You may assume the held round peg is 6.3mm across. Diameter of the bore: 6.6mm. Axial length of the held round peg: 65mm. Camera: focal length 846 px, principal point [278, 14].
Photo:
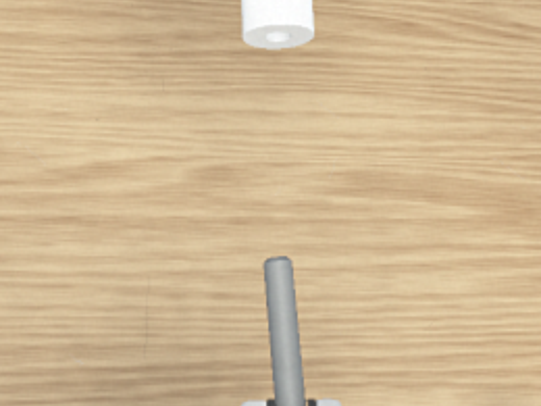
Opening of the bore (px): [278, 36]
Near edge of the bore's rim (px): [278, 31]
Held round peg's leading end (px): [277, 257]
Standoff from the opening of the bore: 52 mm

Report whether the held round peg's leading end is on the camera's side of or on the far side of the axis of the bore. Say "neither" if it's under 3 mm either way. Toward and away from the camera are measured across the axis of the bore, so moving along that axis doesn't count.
neither
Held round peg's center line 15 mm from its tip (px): [283, 330]

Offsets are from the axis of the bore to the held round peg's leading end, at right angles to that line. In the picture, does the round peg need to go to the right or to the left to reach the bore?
It needs to go to the right.

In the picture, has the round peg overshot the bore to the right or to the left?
It has overshot to the left.
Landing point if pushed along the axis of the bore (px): [266, 35]
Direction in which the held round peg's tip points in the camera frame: [-0.09, -0.92, 0.37]
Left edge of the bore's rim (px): [265, 37]

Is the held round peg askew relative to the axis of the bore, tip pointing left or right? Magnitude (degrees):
2° left
